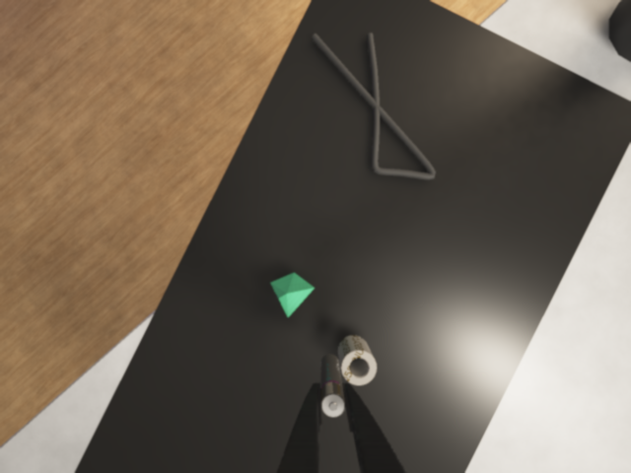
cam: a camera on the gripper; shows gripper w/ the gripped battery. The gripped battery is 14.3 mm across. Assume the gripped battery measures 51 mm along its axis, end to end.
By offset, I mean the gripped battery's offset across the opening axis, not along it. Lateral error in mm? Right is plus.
-21.7 mm
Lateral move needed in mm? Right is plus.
21.7 mm
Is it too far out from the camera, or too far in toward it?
Too far in toward the camera, 12.8 mm.
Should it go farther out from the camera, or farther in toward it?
Farther out from the camera, 12.8 mm.
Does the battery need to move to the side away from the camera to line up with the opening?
Yes
